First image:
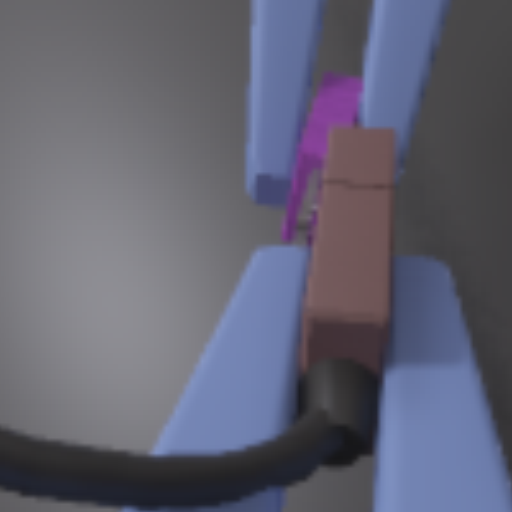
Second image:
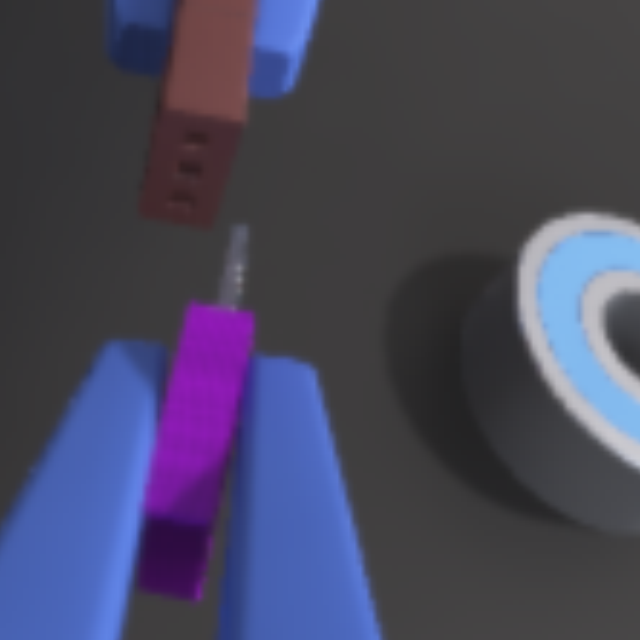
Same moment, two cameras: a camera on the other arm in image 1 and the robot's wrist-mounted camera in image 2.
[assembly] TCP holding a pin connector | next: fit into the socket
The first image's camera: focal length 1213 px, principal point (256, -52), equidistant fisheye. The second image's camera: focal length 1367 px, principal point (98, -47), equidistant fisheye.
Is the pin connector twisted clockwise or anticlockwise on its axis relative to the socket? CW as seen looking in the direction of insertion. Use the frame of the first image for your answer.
anticlockwise
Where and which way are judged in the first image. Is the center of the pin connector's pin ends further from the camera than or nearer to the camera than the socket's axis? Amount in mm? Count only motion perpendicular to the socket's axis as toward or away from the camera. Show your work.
The first image: tip at (294, 256), socket at (358, 190)
The second image: tip at (237, 259), socket at (188, 171)
Let g be the gap along the axis, d the offset away from the first image's camera, and s the offset to the right in the first image
s ≈ -4.9 mm
In the first image it looks -6.7 mm out along the axis: 0.49 g - 0.87 d - 0.04 s = -6.7
In the second image it looks 6.1 mm out along the axis: 0.78 g + 0.63 d - 0.01 s = 6.1
Solving: g = 0.9 mm, d = 8.5 mm
So: further, 8.5 mm
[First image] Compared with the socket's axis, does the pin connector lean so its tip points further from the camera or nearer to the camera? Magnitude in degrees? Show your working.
Tip at (294, 256)
20 mm back along its center line: (327, 147)
If it were straight, that would be at (311, 156)
The difference has a component of 11.8 px nearer to the camera
At about 8.2 px/mm, that's 11.8 / 8.2 = 1.4 mm
Its rear end leans asin(1.4 / 20) = 4° that way, so its tip points further from the camera
So: further, 4°
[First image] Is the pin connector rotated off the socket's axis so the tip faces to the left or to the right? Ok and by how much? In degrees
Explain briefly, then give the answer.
Tip at (294, 256)
20 mm back along its center line: (327, 147)
If it were straight, that would be at (311, 156)
The difference has a component of 15.0 px to the right
At about 9.32 px/mm, that's 15.0 / 9.32 = 1.6 mm
Its rear end leans asin(1.6 / 20) = 5° that way, so its tip points to the left
So: left, 5°
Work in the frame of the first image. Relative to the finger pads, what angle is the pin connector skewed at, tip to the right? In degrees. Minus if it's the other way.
-4
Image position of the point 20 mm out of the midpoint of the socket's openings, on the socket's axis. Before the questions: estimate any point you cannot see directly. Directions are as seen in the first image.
(366, 96)
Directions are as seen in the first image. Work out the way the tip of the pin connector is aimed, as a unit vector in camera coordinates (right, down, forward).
[-0.20, 0.37, -0.91]
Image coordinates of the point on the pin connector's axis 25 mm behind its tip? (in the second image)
(173, 542)
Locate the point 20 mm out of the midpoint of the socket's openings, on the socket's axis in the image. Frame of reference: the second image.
(151, 412)
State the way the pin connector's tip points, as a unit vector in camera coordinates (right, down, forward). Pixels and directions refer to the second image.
[0.23, -0.59, 0.77]
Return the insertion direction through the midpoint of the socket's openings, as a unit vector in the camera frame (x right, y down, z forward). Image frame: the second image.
[0.16, -0.66, 0.74]
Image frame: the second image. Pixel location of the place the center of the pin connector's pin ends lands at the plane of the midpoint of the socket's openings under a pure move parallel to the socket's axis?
(239, 249)
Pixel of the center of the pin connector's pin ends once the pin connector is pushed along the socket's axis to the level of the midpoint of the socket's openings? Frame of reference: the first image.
(293, 262)
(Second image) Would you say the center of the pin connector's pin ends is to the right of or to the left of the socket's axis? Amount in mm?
right, 4.5 mm
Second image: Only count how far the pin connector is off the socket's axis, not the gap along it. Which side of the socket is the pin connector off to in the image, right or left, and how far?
Right, 4.5 mm
